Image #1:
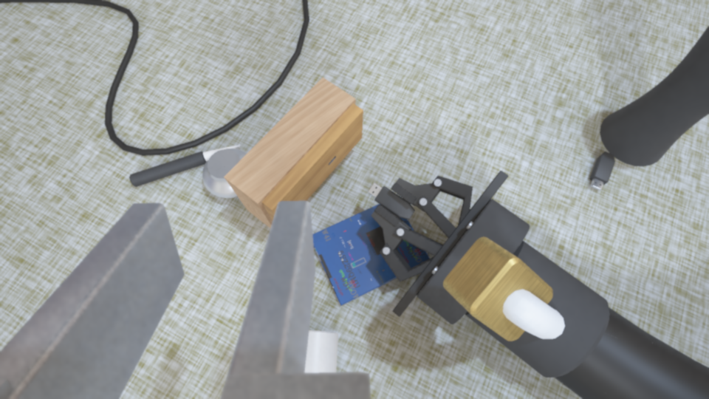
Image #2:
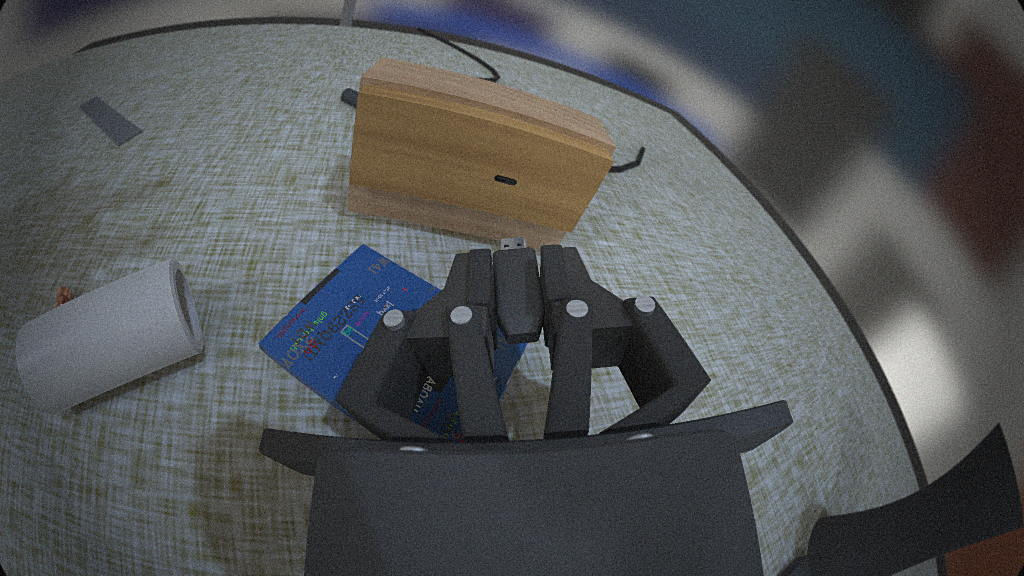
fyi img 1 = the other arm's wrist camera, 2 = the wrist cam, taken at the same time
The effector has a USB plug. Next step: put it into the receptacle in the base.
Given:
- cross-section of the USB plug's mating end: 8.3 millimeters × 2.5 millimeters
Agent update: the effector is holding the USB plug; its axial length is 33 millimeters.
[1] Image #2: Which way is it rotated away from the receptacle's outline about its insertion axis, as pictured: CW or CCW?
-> CCW
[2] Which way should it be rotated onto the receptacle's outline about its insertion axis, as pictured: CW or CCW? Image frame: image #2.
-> CW
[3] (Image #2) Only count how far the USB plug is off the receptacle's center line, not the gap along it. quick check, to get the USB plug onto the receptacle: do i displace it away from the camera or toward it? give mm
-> away from the camera, 0.8 mm
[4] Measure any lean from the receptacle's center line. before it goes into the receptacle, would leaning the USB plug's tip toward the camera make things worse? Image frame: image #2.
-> yes
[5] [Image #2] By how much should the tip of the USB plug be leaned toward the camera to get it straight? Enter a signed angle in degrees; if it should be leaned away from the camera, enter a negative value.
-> -2°
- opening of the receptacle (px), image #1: [332, 160]
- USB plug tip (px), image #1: [371, 187]
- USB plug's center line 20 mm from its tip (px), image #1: [395, 203]
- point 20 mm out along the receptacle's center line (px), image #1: [354, 176]
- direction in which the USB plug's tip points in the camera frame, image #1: [-0.81, -0.56, 0.19]
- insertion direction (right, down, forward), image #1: [-0.79, -0.57, 0.22]
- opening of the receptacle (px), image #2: [505, 180]
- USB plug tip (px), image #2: [512, 240]
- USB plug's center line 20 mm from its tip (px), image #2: [518, 294]
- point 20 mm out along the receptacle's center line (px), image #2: [508, 213]
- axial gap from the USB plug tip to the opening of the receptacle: 34.1 mm
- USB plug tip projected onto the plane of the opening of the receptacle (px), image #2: [506, 178]
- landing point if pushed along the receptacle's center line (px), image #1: [332, 159]
